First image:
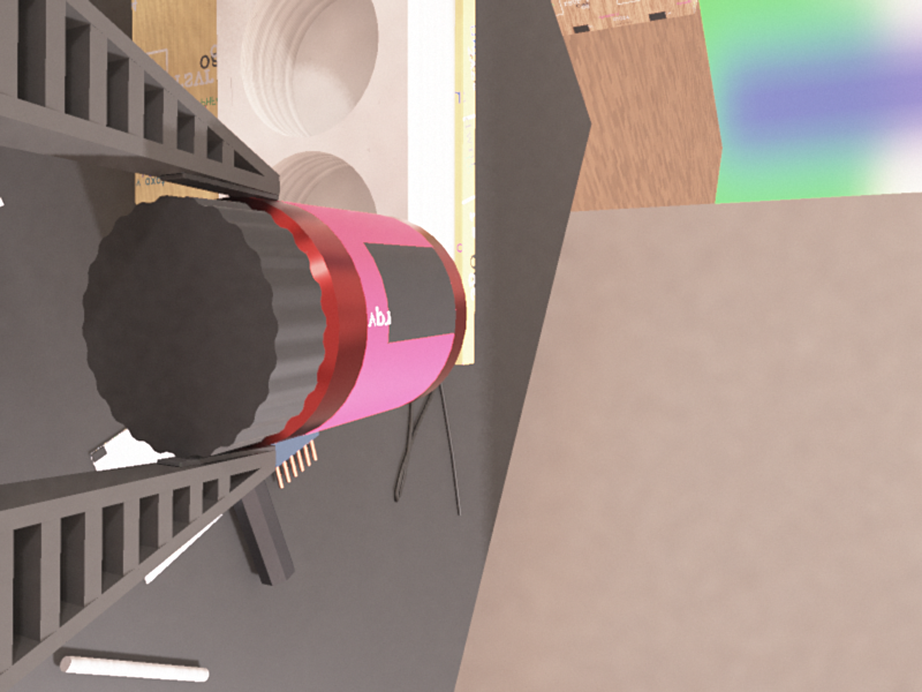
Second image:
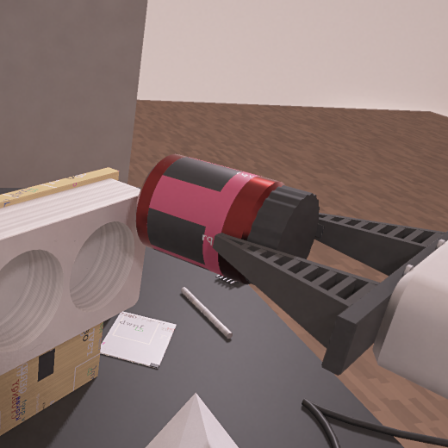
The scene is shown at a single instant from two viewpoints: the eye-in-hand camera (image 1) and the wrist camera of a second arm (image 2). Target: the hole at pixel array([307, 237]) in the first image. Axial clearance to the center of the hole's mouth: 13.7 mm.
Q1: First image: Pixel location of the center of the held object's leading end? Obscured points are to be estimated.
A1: (386, 311)
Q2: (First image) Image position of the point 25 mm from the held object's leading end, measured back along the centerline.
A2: (322, 316)
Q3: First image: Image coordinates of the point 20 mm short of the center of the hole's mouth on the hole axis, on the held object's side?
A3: (256, 230)
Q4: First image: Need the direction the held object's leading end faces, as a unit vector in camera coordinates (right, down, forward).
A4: [0.43, -0.08, 0.90]
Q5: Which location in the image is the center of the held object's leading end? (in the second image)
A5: (161, 200)
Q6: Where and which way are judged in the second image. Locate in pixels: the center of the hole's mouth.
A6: (103, 267)
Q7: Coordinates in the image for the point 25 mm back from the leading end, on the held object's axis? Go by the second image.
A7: (208, 216)
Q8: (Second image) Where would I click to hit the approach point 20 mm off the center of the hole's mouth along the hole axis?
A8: (136, 283)
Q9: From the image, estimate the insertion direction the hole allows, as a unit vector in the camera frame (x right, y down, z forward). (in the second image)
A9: [-0.74, -0.34, 0.57]
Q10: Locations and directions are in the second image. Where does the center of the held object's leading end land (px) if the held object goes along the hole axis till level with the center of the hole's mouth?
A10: (138, 192)
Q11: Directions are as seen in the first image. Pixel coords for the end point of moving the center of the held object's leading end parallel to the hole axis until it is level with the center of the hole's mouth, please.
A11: (415, 311)
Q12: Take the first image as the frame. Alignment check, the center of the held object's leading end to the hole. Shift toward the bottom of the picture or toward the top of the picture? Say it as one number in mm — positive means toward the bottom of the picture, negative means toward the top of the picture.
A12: -17
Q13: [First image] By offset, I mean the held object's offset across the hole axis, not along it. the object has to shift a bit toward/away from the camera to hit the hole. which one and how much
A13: away, 35 mm
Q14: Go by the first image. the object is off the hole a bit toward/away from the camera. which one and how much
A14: toward, 35 mm
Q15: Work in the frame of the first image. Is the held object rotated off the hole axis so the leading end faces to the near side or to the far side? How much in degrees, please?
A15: 1° to the far side
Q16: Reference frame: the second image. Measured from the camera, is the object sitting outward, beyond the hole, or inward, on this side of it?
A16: Outward
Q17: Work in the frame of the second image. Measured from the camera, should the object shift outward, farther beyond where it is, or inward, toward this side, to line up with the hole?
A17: Inward
